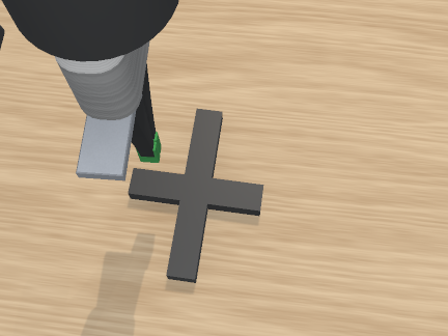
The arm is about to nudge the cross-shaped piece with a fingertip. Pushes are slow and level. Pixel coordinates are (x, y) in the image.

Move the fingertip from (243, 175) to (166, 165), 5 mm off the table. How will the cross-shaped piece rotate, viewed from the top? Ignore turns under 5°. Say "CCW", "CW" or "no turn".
CCW

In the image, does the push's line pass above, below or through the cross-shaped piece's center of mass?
Above it

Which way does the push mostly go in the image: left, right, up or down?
left
